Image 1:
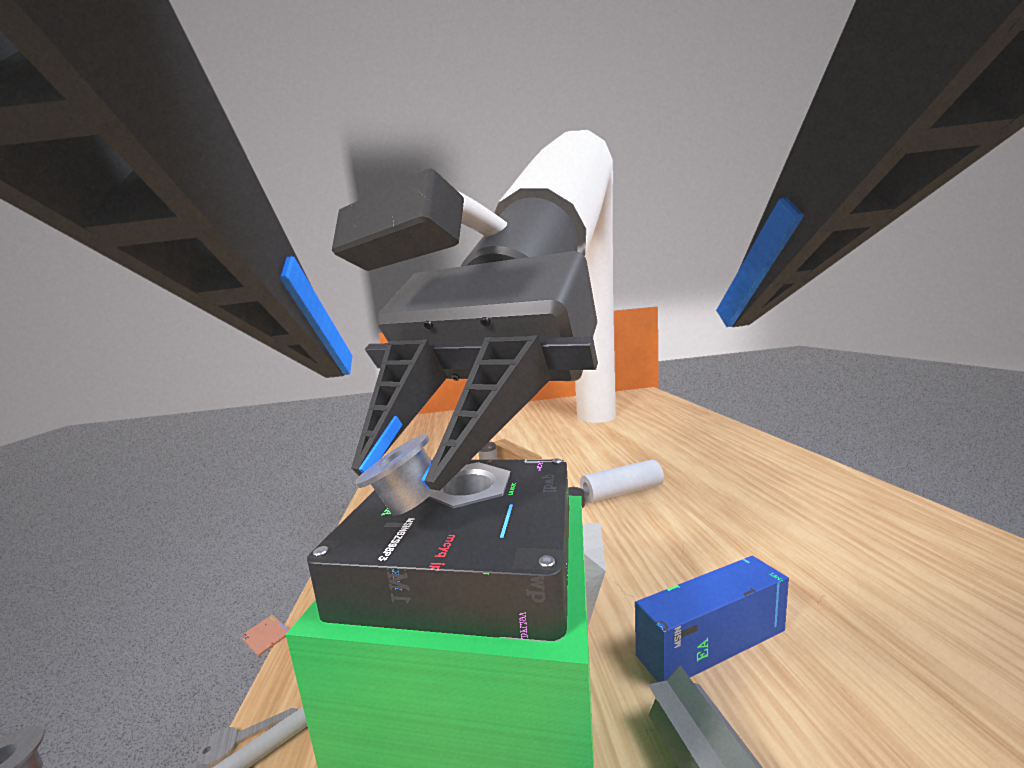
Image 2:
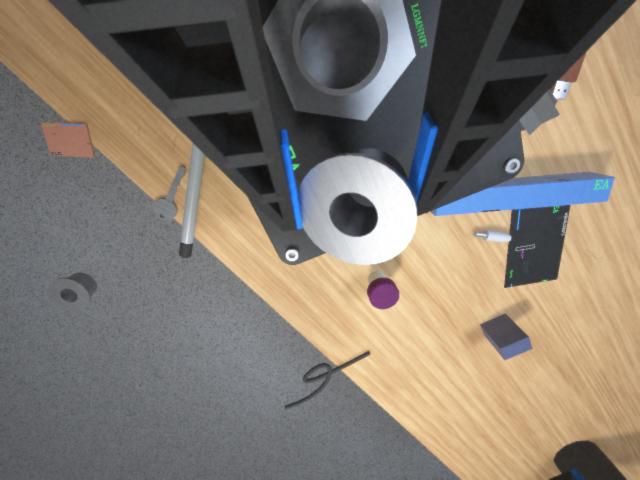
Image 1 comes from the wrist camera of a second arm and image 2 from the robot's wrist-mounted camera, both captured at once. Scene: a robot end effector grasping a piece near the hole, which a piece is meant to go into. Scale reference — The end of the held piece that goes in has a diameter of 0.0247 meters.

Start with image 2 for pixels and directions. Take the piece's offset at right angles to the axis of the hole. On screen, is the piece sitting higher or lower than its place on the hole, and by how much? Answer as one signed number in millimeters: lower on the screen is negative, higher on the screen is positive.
-42 mm

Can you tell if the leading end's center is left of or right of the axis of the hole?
right

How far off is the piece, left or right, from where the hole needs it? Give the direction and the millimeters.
8 mm right

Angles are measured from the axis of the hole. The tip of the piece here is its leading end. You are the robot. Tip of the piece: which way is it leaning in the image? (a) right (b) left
a

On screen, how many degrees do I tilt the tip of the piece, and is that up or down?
12°, down

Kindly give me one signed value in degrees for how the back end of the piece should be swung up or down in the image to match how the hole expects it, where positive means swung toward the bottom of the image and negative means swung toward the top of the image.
-12°

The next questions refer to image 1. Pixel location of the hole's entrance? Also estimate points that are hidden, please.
[467, 481]

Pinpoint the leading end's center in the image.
[417, 494]

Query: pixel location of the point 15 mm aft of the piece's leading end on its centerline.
[397, 465]

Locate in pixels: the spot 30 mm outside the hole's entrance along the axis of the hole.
[460, 426]

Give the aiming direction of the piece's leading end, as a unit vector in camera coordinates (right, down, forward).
[0.52, 0.84, 0.13]

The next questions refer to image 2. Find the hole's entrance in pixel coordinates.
[340, 42]

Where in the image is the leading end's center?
[368, 187]

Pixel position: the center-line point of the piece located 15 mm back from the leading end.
[356, 208]

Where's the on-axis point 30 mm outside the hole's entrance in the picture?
[356, 15]

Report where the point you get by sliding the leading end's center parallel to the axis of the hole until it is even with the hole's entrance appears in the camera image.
[360, 177]

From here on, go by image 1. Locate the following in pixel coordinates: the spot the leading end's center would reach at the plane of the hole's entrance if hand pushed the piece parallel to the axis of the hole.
[422, 527]

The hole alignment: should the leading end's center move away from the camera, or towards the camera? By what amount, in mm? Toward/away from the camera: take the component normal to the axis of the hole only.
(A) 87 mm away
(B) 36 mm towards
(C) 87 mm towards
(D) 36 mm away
D
